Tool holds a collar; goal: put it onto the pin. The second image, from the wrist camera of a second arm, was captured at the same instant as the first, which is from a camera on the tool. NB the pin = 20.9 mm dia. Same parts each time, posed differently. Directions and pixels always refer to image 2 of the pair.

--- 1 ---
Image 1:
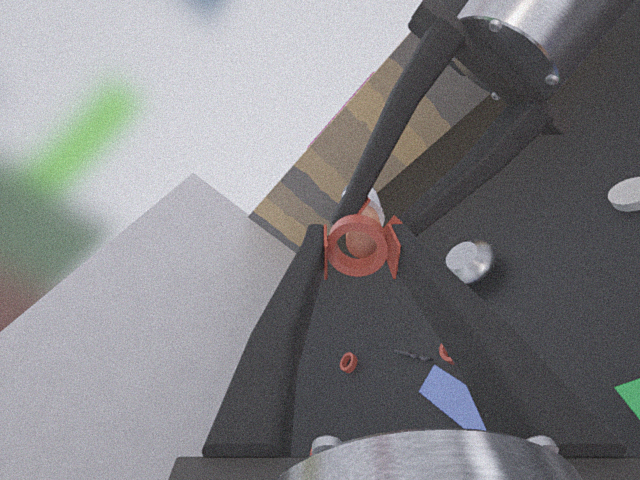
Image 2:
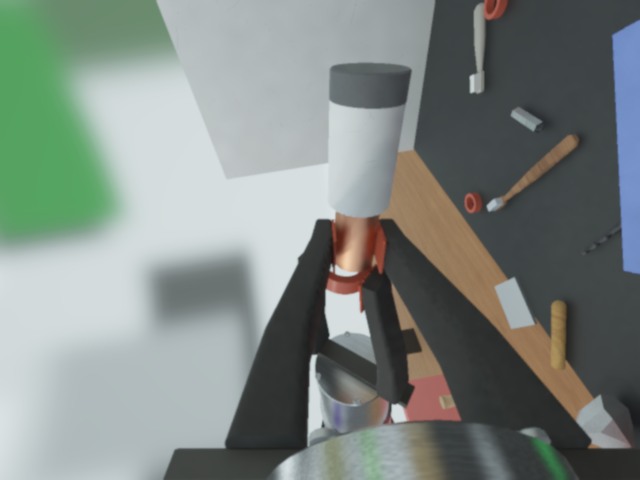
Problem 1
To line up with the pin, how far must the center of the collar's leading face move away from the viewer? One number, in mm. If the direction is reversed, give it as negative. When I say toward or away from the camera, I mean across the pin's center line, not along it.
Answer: -1.1

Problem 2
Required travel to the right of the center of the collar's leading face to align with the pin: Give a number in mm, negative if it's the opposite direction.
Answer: 4.6
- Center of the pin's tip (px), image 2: [353, 258]

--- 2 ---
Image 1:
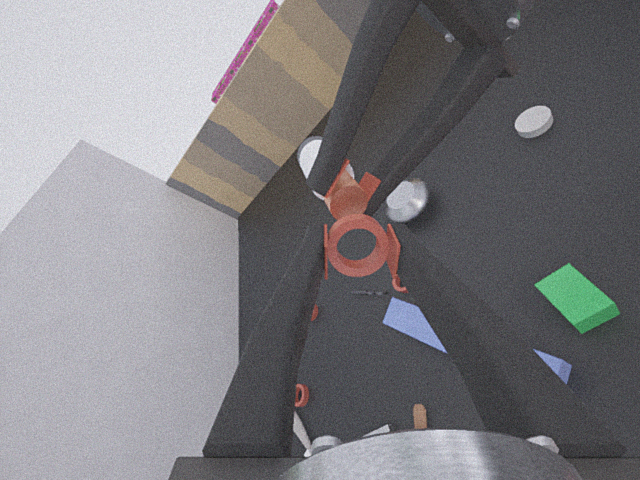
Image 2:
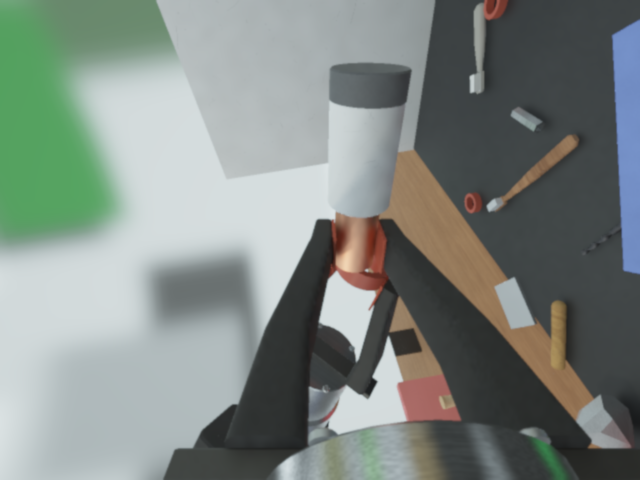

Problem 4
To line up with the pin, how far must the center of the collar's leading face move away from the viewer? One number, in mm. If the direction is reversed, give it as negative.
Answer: -14.4

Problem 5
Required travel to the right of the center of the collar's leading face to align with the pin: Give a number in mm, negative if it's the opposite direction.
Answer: -7.3
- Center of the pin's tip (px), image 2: [353, 258]
